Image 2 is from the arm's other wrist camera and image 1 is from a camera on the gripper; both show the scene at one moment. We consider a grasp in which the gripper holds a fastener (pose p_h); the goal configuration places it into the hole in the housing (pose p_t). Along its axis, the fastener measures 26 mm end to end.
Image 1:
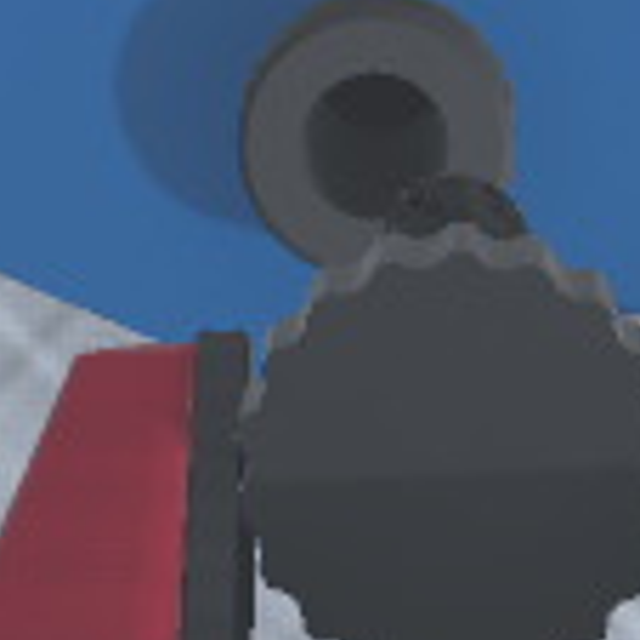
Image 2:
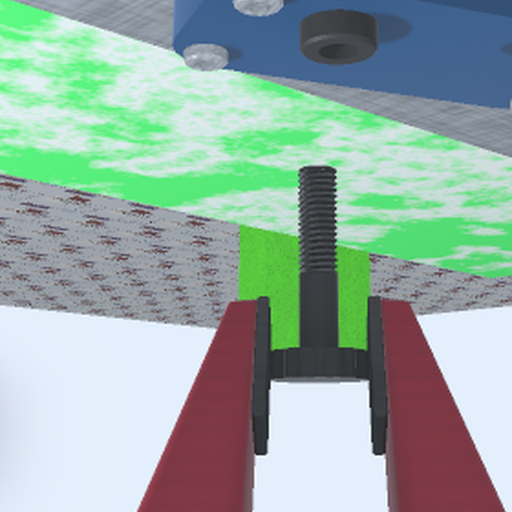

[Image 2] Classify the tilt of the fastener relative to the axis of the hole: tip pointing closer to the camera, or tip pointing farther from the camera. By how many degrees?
0.0°
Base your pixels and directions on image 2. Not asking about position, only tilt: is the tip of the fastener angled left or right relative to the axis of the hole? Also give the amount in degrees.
0.0°
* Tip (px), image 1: (455, 245)
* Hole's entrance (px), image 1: (374, 146)
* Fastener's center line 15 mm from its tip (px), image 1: (456, 365)
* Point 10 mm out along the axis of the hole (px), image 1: (370, 208)
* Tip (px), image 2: (317, 169)
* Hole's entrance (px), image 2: (338, 51)
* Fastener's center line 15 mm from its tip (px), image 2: (318, 288)
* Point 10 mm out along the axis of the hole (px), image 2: (339, 125)
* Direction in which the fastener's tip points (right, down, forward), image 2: [0.00, -0.96, 0.26]
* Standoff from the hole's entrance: 16 mm
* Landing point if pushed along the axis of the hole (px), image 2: (316, 52)
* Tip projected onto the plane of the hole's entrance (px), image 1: (454, 143)
